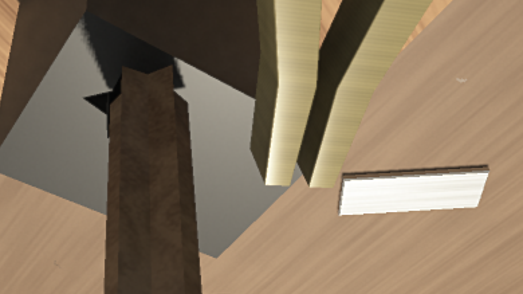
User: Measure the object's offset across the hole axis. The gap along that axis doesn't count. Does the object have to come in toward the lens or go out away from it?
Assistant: out
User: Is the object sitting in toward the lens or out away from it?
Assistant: in
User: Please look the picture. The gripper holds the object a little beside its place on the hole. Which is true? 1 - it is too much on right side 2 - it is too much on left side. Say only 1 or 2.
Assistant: 1
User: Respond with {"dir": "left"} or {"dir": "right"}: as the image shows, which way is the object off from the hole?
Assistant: {"dir": "right"}
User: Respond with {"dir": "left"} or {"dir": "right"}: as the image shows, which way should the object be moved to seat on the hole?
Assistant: {"dir": "left"}
